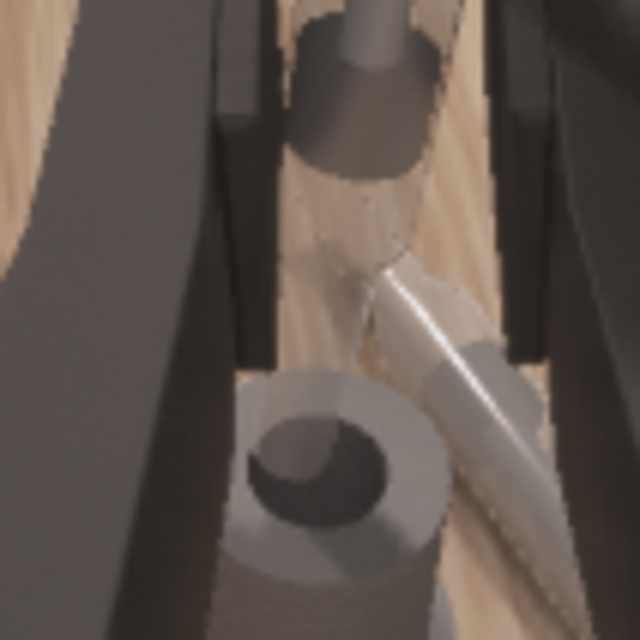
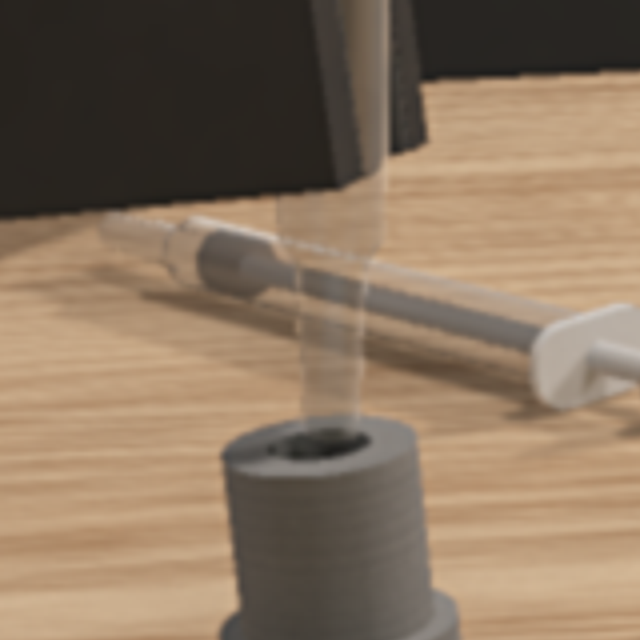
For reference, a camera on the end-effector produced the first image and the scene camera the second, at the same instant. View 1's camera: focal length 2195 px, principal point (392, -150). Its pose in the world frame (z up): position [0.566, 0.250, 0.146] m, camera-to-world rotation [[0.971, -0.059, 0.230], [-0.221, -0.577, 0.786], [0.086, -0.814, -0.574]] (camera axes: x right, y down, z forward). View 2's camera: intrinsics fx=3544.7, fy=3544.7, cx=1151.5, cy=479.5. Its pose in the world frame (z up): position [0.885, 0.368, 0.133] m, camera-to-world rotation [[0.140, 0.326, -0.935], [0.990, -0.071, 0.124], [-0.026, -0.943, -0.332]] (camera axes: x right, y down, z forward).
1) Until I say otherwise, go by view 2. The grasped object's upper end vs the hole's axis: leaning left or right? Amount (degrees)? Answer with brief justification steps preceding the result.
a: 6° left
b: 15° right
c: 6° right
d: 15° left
Leading end at (330, 430)
10 mm back along its center line: (331, 322)
If it were straight, that would be at (318, 318)
The difference has a component of 11.8 px right
At about 12.07 px/mm, that's 11.8 / 12.07 = 1.0 mm
Its upper end leans asin(1.0 / 10) = 6° that way, so its leading end points left
Answer: c
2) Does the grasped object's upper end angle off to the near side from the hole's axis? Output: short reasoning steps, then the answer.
If it were straight, the grasped object would be seen about 72° from end-on
It's seen about 66° from end-on
Its upper end leans 72 - 66 = 6° to the near side, so its leading end points to the far side
Answer: yes
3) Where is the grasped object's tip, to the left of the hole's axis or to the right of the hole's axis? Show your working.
Leading end at (330, 430), hole at (319, 444)
Gap along the axis ≈ 0.8 mm
Pushed straight in, it lands at (331, 438)
Its miss has a component of 12.8 px right
Scale that way ≈ 11.95 px/mm
Offset = 12.8 / 11.95 = 1.1 mm
Answer: right
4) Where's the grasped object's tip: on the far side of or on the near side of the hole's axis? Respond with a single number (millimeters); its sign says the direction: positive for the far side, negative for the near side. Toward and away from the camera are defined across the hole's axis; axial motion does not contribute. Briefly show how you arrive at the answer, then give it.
View 2: leading end at (330, 430), hole at (319, 444)
View 1: leading end at (291, 453), hole at (317, 470)
Let g be the gap along the axis, d the offset away from view 2's camera, and s the offset to the right in view 2
s ≈ 1.1 mm
In view 2 it looks 1.2 mm out along the axis: 0.95 g + 0.31 d = 1.2
In view 1 it looks -1.7 mm across the axis (right is positive): -0.93 d - 0.38 s = -1.7
Solving: g = 0.8 mm, d = 1.4 mm
Answer: 1.4
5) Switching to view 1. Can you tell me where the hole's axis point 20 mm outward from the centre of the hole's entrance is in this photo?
(341, 241)
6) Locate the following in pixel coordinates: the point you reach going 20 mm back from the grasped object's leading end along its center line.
(341, 195)
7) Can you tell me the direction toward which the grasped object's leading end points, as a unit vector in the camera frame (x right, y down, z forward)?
[-0.16, 0.87, 0.46]
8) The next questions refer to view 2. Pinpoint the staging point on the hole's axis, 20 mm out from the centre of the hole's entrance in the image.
(294, 219)
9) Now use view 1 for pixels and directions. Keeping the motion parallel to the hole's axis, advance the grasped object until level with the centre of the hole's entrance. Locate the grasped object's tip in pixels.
(291, 461)
